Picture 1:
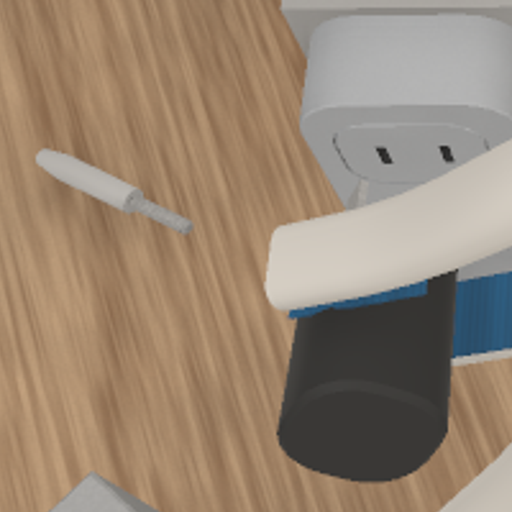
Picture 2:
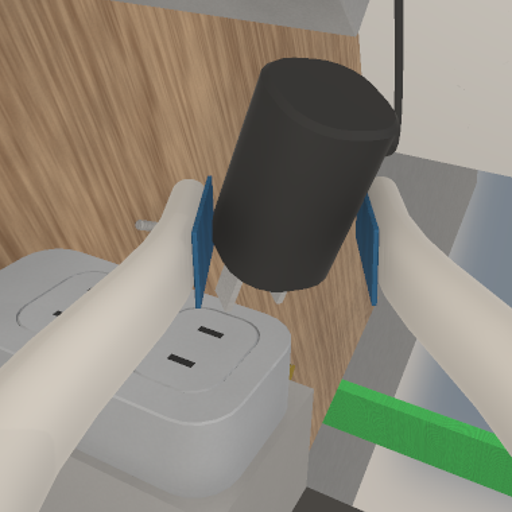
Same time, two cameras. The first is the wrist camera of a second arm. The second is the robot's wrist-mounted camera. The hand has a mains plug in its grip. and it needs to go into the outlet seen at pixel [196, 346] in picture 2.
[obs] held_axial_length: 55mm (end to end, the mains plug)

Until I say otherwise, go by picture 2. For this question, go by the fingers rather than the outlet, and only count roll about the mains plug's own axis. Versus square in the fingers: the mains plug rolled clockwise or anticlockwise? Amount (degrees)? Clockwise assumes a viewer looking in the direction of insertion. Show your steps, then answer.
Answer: Across its tip, its midline runs from (219,302) to (275,293)
Square in the fingers, that would run from (217,291) to (278,304)
So it's rolled about 25° anticlockwise
Answer: 25° anticlockwise
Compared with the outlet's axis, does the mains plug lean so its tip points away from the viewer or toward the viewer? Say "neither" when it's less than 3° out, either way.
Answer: Away
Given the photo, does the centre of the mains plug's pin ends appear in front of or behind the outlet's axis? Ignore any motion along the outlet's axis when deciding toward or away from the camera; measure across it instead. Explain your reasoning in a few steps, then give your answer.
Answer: Picture 2: tip at (248,297), outlet at (196,346)
Picture 1: tip at (390,202), outlet at (415,155)
Let g be the gap along the axis, d the offset away from picture 2's camera, and s the offset to the right in picture 2
s ≈ 11.8 mm
In picture 2 it looks 10.0 mm out along the axis: 0.8 g + 0.6 d - 0.03 s = 10.0
In picture 1 it looks -3.8 mm across the axis (right is positive): -0.7 d - 0.72 s = -3.8
Solving: g = 18.0 mm, d = -6.7 mm
Answer: In front
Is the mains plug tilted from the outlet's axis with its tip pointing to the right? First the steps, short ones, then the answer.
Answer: Tip at (248,297)
50 mm back along its center line: (322,116)
If it were straight, that would be at (255,81)
The difference has a component of 63.2 px to the right
At about 5.23 px/mm, that's 63.2 / 5.23 = 12.1 mm
Its back end leans asin(12.1 / 50) = 14° that way, so its tip points to the left
Answer: No
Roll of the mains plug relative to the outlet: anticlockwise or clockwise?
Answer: Clockwise
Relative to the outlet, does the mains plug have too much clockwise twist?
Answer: Yes.
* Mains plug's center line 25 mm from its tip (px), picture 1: (378,299)
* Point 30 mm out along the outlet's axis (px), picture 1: (403,289)
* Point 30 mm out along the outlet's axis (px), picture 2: (196,235)
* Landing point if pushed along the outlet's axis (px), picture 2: (246,363)
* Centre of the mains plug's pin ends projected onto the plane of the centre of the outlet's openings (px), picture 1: (398,120)
